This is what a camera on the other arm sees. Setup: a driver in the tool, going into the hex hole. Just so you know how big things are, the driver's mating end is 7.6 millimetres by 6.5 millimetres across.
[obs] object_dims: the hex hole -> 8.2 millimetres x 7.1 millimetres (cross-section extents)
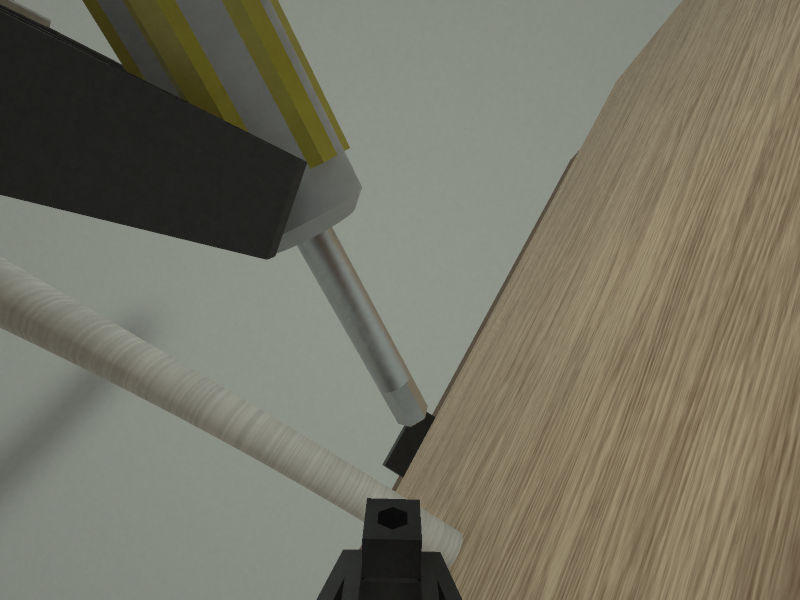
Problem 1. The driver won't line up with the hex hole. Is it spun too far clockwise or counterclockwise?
It's spun 16° too far clockwise.

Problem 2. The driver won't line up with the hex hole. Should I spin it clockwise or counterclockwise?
Spin it 16° counterclockwise.

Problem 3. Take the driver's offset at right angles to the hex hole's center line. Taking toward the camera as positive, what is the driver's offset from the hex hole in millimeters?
2.6 mm

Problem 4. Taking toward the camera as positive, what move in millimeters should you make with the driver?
-2.6 mm

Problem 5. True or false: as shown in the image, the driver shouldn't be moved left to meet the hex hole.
False

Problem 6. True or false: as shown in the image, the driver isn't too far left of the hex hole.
True

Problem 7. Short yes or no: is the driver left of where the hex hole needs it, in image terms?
No

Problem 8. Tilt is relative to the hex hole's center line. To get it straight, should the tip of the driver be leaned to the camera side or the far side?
Lean it 10° to the camera side.

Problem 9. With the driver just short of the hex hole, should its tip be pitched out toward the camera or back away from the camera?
Out toward the camera

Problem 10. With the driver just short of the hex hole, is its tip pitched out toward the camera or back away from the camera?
Back away from the camera

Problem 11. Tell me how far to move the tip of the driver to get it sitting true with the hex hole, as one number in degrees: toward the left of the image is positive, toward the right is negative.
27°
